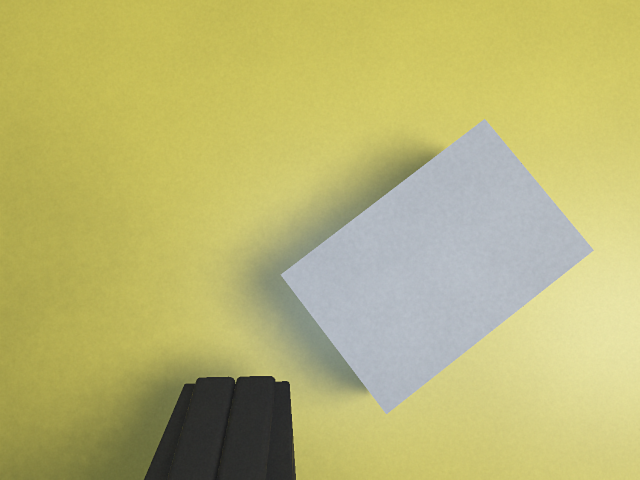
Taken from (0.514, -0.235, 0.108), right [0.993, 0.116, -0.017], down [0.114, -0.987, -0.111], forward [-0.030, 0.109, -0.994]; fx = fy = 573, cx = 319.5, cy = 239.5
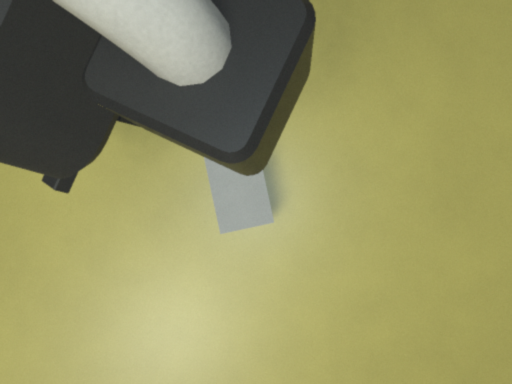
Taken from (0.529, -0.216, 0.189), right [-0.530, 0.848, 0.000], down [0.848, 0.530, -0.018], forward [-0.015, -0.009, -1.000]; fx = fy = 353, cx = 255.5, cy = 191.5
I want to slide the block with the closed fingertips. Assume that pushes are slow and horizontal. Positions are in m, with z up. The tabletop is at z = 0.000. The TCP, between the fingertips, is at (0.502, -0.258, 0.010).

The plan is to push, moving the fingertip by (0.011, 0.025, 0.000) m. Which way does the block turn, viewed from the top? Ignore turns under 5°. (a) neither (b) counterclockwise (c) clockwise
c

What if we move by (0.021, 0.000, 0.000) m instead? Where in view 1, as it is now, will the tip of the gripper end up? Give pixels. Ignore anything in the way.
(370, 454)

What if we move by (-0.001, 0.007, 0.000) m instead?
(245, 394)
